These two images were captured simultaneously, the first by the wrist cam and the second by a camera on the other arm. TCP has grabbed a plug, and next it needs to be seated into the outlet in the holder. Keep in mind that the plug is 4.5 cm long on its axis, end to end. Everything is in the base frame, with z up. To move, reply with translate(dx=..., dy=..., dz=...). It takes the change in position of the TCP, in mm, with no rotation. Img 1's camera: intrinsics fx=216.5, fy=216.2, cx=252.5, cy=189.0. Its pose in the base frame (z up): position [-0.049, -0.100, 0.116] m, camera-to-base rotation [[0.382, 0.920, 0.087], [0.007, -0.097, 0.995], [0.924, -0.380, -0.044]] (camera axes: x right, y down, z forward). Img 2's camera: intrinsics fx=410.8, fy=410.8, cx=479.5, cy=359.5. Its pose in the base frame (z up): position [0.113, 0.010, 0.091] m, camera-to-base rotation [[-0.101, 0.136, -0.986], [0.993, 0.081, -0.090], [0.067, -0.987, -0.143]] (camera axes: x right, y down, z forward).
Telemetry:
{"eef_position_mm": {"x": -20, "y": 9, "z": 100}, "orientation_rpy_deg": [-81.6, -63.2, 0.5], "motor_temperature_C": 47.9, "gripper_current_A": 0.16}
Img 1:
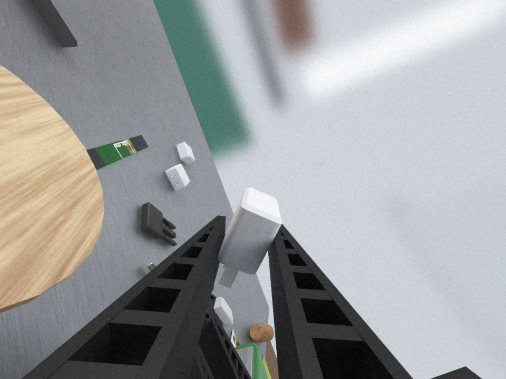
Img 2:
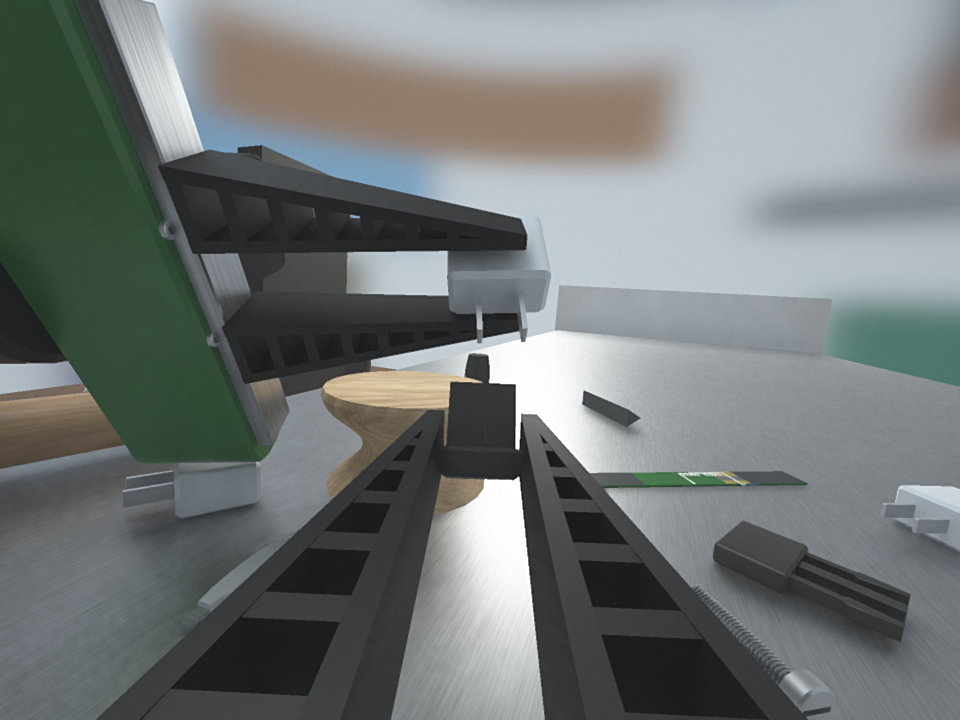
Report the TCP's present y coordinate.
9

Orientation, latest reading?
[-81.6, -63.2, 0.5]
